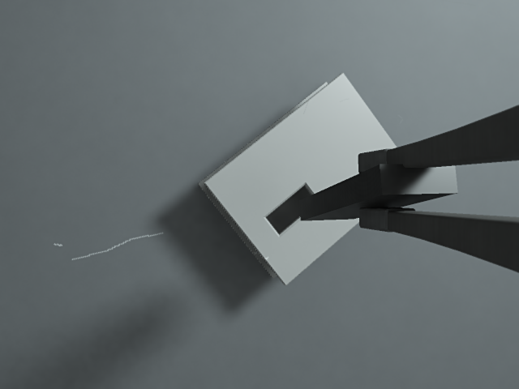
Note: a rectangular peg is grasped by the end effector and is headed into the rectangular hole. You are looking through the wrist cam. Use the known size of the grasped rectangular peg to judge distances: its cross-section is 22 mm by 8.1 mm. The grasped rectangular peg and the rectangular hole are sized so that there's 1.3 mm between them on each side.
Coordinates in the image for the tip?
(326, 209)
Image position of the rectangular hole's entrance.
(292, 209)
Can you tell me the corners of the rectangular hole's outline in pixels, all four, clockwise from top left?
(265, 217), (305, 184), (318, 202), (279, 235)
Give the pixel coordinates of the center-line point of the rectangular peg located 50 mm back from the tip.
(381, 191)
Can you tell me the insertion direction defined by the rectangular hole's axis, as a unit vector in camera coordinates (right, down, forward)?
[-0.22, 0.00, 0.98]
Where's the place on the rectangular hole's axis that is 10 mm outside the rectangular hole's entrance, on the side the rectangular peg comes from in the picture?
(299, 210)
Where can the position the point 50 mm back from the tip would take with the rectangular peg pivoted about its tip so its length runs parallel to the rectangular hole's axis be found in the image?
(384, 215)
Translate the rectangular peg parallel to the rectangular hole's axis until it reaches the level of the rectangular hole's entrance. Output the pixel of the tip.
(295, 207)
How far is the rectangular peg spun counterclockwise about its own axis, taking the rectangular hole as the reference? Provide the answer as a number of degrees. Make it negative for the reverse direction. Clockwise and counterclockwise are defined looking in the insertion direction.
-37
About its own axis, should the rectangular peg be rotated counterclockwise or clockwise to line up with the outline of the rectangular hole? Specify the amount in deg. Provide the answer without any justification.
counterclockwise, 37°
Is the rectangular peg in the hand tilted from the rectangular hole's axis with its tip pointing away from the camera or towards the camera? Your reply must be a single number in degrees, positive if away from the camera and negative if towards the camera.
1
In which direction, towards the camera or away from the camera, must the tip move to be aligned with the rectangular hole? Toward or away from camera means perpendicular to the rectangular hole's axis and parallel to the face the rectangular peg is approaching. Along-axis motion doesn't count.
towards
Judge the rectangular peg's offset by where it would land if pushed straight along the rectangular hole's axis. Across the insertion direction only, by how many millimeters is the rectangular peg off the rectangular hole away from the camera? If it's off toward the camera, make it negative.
+1.5 mm
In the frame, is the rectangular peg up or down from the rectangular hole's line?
It's up from the line in the frame.
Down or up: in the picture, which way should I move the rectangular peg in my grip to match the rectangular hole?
down
